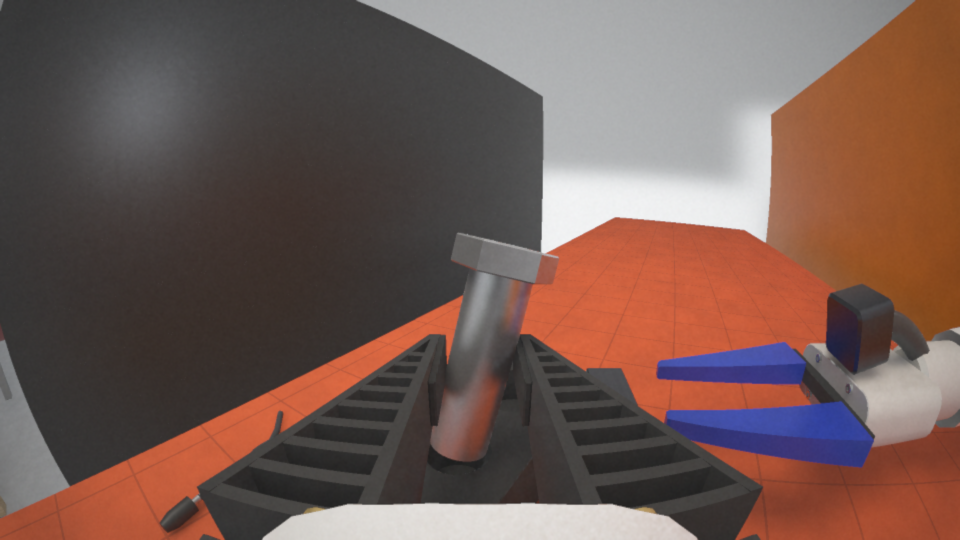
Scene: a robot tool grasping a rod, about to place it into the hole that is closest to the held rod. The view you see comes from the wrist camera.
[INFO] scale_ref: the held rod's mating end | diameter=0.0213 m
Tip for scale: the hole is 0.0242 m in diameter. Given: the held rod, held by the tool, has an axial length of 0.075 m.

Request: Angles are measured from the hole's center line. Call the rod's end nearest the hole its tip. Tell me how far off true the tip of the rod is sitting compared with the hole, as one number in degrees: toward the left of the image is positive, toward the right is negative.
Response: 14°
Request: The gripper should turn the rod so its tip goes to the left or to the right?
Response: So the tip goes to the right.
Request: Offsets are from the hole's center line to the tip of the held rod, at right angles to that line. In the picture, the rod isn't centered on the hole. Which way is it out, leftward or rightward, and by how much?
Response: Rightward, 1 mm
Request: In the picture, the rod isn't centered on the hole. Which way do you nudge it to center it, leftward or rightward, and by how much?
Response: Leftward, 1 mm
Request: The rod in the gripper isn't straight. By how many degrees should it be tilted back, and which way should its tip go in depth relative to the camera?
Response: 7°, tip away from the camera
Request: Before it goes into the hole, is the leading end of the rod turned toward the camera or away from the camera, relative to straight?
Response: toward
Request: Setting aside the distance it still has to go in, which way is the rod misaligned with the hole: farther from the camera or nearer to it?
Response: Nearer
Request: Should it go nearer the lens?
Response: No
